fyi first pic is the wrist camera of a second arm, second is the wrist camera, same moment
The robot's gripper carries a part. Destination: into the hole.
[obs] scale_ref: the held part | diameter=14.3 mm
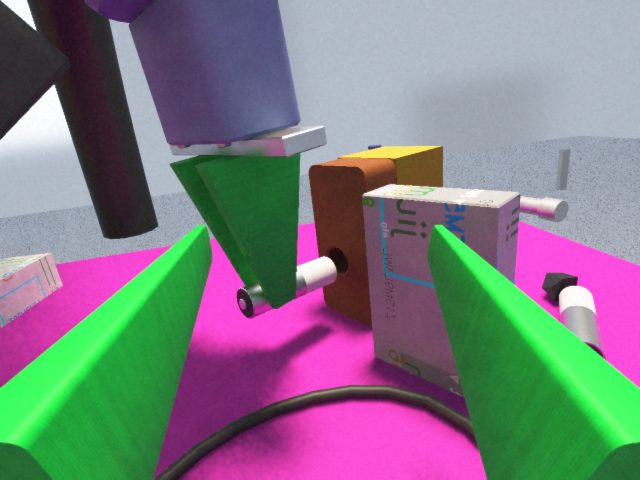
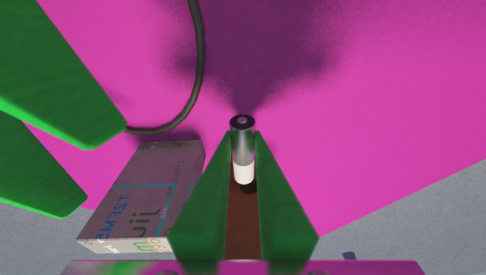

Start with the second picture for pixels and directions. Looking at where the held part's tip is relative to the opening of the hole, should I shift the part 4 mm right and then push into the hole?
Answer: Not yet. Tilt the part's rear end 4 deg to the far side, pivoting on its tip. Then make that move, and guide it straight in.

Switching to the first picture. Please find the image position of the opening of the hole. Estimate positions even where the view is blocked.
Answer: [336, 261]

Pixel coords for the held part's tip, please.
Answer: [327, 269]

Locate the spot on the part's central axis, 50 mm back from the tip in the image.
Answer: [244, 303]

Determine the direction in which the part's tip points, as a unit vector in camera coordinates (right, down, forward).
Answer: [0.73, -0.24, 0.64]

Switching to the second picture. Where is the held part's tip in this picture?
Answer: [244, 176]

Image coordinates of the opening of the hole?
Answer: [248, 184]

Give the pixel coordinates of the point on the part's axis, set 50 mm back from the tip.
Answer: [242, 121]

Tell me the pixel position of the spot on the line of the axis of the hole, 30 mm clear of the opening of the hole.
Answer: [249, 157]

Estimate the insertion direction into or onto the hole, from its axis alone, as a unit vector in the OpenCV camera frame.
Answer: [0.00, 0.77, 0.63]

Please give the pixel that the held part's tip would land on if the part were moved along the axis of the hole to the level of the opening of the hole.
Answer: [244, 184]

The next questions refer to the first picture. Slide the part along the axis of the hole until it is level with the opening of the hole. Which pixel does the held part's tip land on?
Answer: [341, 263]

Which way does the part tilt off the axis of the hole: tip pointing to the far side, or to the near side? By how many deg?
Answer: Far side, 3 deg
